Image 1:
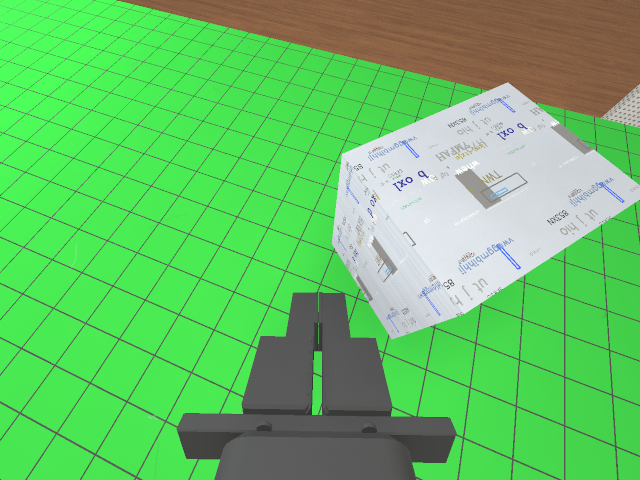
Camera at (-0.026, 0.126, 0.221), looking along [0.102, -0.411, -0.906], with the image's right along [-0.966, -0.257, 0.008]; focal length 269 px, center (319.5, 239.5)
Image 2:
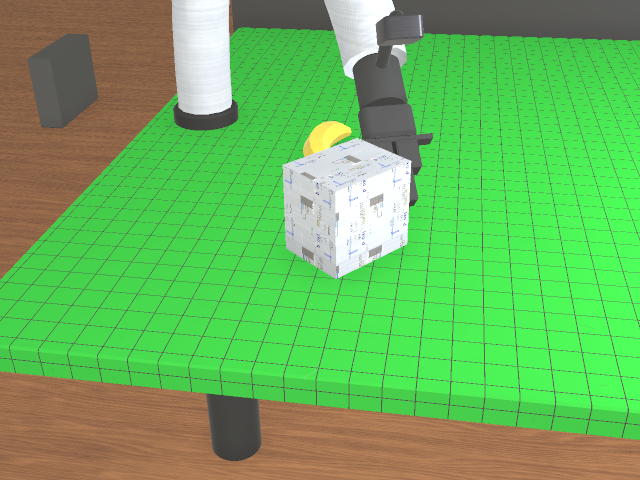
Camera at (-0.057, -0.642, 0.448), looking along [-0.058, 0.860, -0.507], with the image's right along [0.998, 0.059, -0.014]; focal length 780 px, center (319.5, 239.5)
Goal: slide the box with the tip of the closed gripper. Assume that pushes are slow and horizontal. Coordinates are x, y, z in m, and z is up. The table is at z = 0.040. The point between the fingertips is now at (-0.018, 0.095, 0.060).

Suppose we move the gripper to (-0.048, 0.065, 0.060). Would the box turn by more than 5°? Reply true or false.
false
